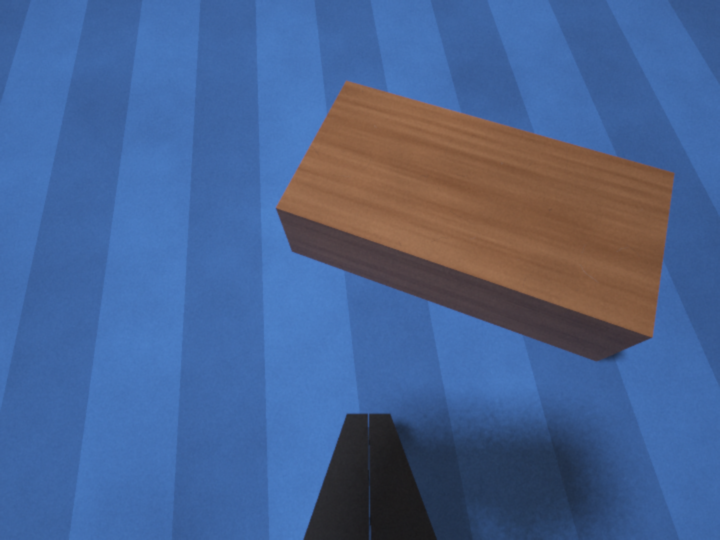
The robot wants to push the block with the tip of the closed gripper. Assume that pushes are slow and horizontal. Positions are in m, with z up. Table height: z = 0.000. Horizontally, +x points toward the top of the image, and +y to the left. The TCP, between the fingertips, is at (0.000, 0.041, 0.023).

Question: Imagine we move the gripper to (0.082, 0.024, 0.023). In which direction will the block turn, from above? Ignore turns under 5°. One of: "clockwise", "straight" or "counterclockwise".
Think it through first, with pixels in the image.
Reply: The push goes from (368, 432) to (418, 164).
In the image, it goes mostly up.
The center of mass is at (466, 215). Projected to the push's height, it's at (471, 202).
The push's line passes left of the center of mass.
Pushing up, left of the center of mass, turns it clockwise.
Answer: clockwise
